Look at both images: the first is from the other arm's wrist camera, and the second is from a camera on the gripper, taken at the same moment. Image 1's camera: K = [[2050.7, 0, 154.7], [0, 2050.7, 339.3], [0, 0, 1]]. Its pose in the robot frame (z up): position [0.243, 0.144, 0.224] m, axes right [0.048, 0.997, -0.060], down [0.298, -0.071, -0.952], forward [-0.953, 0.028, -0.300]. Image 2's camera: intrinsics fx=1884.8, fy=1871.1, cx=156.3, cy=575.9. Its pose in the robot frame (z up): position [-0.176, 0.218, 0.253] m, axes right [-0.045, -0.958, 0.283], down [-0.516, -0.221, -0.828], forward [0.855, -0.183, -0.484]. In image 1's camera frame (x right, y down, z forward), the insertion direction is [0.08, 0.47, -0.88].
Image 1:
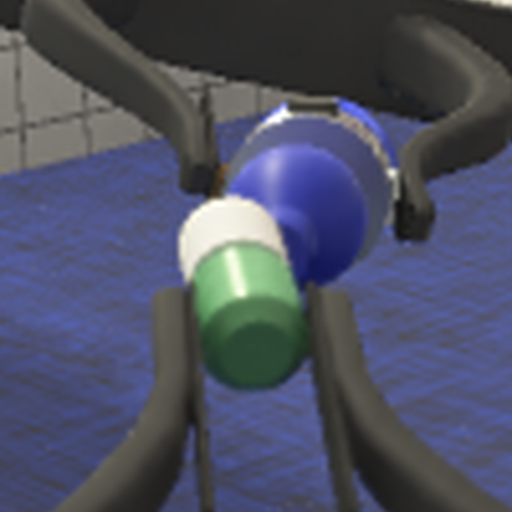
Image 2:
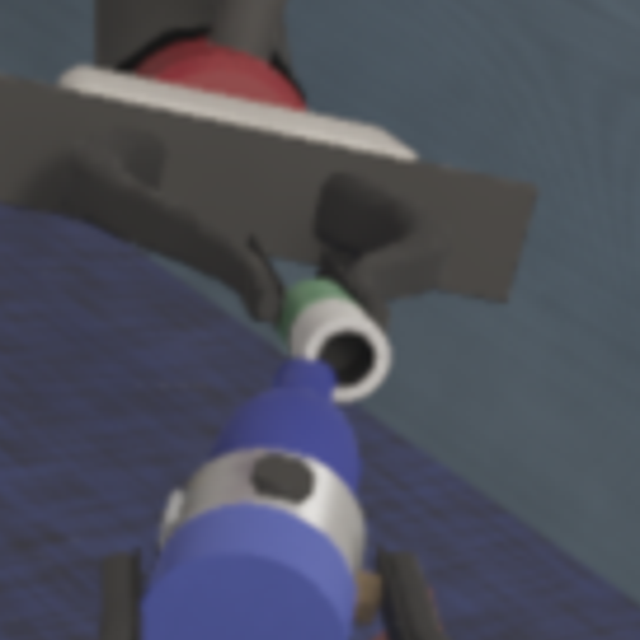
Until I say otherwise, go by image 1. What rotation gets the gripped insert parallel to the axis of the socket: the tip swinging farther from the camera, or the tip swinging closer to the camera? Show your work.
Tip at [273, 256]
50 mm back along its center line: [315, 182]
If it were straight, that would be at [223, 88]
The difference has a component of 106.3 px farther from the camera
At about 7.16 px/mm, that's 106.3 / 7.16 = 14.8 mm
Its tail end leans asin(14.8 / 50) = 17° that way, so its tip points closer to the camera
Final answer: Farther

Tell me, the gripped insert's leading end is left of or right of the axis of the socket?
Right

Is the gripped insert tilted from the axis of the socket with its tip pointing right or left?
Left

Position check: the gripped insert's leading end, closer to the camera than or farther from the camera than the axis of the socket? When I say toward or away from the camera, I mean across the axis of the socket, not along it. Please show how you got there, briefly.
Image 1: tip at [273, 256], socket at [229, 244]
Image 2: tip at [305, 384], socket at [346, 358]
Let g be the gap along the axis, d the offset away from image 1's camera, and s the offset to the right in image 1
s ≈ 4.2 mm
In image 1 it looks -2.4 mm out along the axis: 0.44 g - 0.9 d + 0.02 s = -2.4
In image 2 it looks -0.8 mm out along the axis: 0.33 g + 0.36 d - 0.88 s = -0.8
Solving: g = 3.8 mm, d = 4.6 mm
Final answer: Farther
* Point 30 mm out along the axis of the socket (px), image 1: [201, 135]
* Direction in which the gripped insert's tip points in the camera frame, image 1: [-0.16, 0.23, -0.96]
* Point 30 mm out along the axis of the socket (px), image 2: [403, 427]
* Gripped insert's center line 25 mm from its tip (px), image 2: [281, 481]
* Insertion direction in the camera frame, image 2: [-0.11, -0.36, 0.93]
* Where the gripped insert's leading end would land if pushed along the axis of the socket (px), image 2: [300, 376]
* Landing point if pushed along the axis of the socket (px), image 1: [278, 271]
